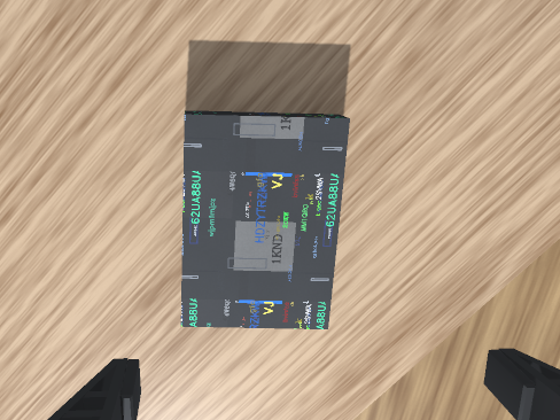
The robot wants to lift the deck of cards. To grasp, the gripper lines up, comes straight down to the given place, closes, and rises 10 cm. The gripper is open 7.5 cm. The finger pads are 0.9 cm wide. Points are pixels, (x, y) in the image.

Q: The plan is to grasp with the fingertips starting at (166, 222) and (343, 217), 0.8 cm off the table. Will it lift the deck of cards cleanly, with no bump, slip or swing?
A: Yes.
